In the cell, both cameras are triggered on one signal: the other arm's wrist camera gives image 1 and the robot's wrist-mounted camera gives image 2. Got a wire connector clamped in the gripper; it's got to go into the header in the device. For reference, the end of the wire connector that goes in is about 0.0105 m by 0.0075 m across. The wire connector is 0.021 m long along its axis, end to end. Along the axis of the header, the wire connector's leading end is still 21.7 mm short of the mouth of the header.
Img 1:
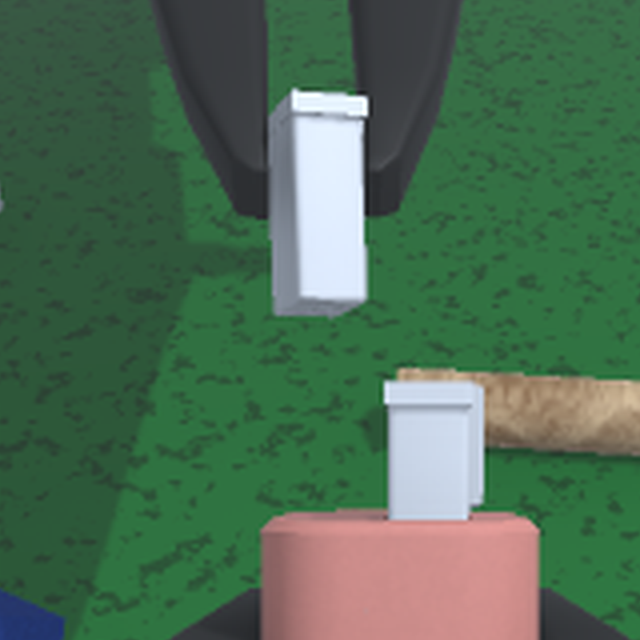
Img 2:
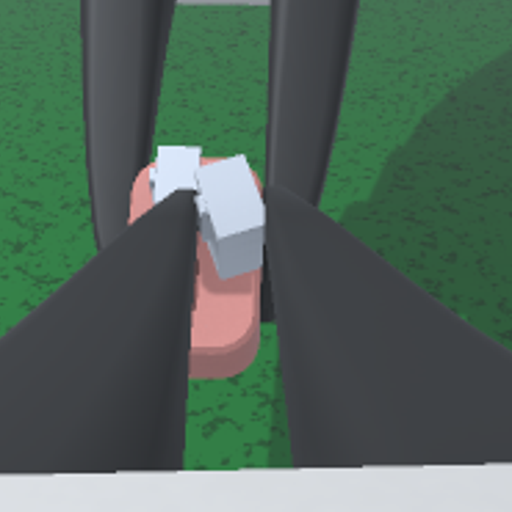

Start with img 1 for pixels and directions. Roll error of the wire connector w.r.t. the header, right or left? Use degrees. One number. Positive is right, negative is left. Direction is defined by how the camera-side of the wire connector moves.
21

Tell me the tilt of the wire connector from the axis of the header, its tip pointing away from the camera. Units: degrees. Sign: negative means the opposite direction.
-3

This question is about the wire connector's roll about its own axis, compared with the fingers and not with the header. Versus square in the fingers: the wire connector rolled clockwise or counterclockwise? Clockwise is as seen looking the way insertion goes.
counterclockwise

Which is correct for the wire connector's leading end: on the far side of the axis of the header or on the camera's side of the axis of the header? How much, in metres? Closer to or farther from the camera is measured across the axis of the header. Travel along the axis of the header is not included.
0.0021 m to the far side

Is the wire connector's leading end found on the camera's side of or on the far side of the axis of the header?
far side

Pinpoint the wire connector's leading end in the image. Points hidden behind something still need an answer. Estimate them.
[319, 308]

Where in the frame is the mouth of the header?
[424, 513]

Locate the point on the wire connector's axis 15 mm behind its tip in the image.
[314, 165]

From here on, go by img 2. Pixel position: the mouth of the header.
[176, 283]

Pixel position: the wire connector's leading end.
[231, 246]

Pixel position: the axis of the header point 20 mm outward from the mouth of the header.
[166, 239]

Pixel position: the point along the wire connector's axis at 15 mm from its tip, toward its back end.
[231, 210]

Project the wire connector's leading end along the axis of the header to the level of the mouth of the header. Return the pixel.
[235, 294]

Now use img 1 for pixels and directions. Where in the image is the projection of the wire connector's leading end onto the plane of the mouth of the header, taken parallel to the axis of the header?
[320, 513]

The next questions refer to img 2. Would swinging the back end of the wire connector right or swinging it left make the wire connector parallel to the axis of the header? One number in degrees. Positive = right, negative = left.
-1

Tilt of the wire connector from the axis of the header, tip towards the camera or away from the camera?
away

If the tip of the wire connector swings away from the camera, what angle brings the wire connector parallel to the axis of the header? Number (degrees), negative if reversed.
-3
